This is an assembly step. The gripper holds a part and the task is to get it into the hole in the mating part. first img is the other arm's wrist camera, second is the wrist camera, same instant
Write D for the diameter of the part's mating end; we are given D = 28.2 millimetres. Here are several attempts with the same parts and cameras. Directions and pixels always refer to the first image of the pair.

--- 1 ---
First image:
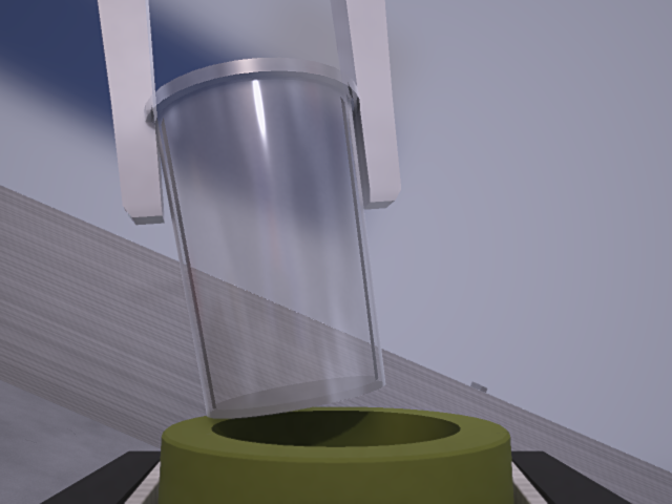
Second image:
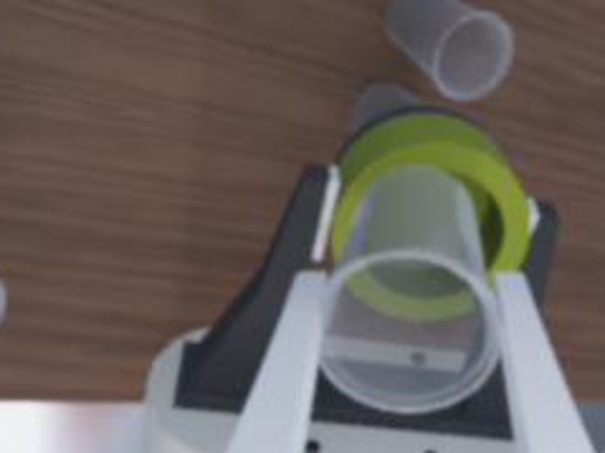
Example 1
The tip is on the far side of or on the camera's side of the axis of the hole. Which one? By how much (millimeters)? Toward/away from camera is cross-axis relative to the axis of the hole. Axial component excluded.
far side, 5.7 mm
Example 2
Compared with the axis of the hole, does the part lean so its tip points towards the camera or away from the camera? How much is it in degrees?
away, 1 deg
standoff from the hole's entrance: 3.3 mm

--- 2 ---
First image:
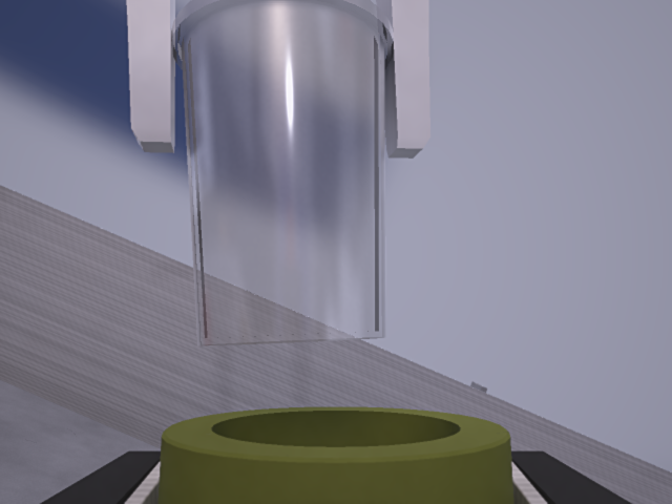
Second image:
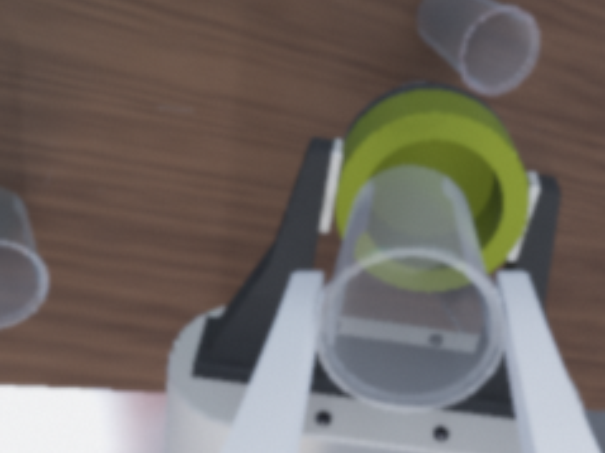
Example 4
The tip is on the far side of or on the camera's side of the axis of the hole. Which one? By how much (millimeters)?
far side, 0.9 mm
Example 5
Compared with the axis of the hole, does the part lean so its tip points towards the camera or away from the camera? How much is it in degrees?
away, 1 deg
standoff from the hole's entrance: 12.1 mm

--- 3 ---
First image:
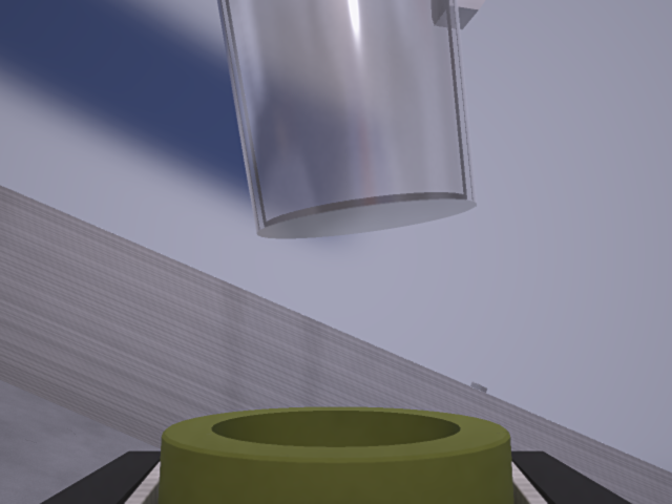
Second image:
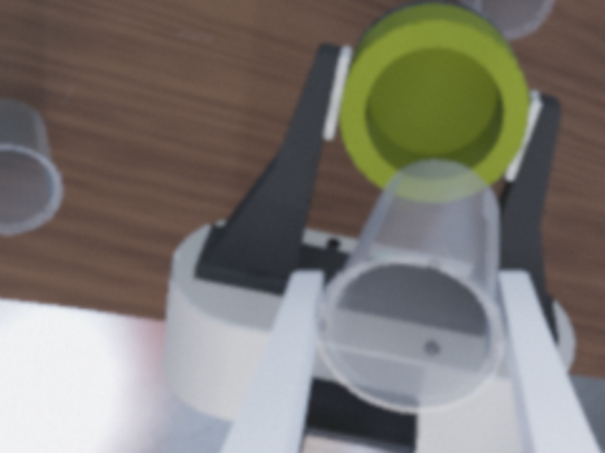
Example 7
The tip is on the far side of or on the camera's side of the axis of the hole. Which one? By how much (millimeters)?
camera's side, 14.2 mm
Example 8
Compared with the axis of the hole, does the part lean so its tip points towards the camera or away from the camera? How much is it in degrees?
away, 6 deg
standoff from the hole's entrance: 27.3 mm

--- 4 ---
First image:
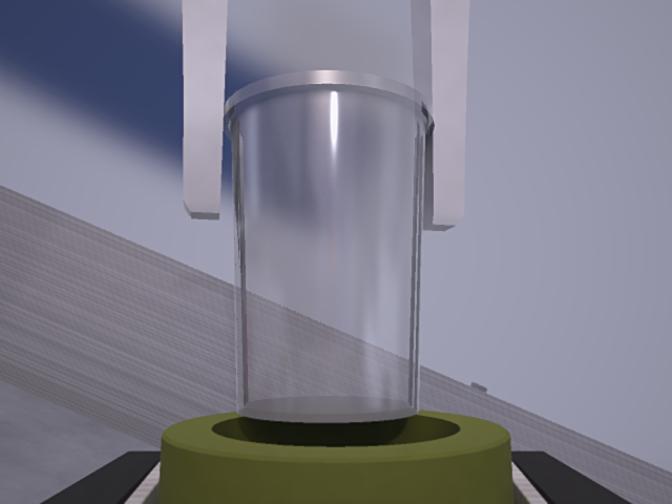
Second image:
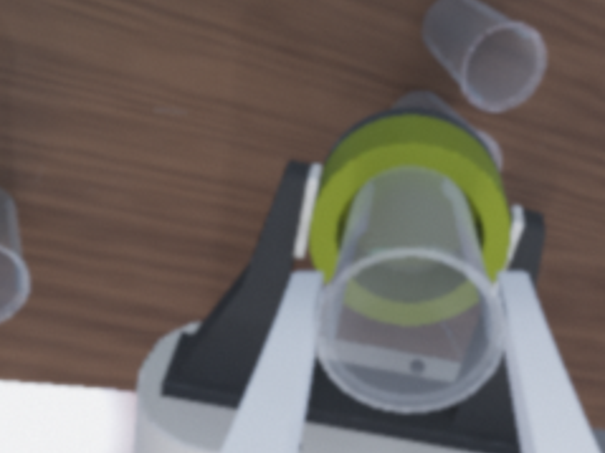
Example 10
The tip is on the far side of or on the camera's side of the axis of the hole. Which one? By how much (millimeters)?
far side, 5.5 mm
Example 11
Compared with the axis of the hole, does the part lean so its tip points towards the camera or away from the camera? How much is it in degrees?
0 deg
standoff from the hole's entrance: 1.5 mm
